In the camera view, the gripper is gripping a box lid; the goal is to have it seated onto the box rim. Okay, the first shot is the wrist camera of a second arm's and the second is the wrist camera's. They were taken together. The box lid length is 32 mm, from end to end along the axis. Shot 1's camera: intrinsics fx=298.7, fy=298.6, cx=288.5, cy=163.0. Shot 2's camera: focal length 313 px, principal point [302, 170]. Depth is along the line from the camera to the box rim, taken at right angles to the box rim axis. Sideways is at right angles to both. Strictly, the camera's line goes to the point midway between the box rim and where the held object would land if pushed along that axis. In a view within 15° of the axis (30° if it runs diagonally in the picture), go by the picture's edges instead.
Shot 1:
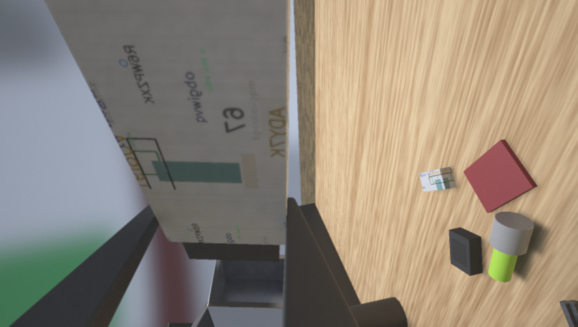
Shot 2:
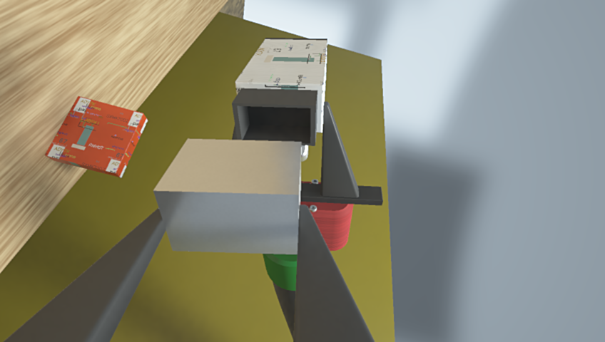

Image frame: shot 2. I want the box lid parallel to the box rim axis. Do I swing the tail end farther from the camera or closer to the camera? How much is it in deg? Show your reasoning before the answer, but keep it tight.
Leading end at [247, 168]
30 mm back along its center line: [232, 220]
If it were straight, that would be at [227, 222]
The difference has a component of 3.0 px closer to the camera
At about 2.07 px/mm, that's 3.0 / 2.07 = 1.4 mm
Its tail end leans asin(1.4 / 30) = 3° that way, so its leading end points farther from the camera
=> 3 degrees farther
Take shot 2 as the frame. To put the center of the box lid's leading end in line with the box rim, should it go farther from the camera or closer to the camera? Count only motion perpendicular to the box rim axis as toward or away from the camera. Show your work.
Leading end at [247, 168], box rim at [274, 125]
Gap along the axis ≈ 26.1 mm
Pushed straight on, it lands at [259, 136]
Its miss has a component of 15.4 px farther from the camera
Scale that way ≈ 1.85 px/mm
Offset = 15.4 / 1.85 = 8.3 mm
=> closer
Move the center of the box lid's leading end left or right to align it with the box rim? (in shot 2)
right
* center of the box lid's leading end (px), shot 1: [257, 278]
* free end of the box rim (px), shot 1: [238, 238]
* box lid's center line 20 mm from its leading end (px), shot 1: [257, 294]
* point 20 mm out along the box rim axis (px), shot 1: [242, 260]
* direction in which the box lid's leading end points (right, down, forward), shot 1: [0.07, -0.69, -0.72]
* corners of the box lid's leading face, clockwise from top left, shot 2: [188, 138], [301, 141], [300, 195], [199, 192]
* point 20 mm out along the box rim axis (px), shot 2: [267, 148]
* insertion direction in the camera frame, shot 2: [0.08, -0.59, 0.80]
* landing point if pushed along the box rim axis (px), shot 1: [253, 251]
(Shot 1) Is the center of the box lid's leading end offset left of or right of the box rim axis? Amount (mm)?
5.5 mm right
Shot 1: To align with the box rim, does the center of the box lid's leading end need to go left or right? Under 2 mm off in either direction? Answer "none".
left
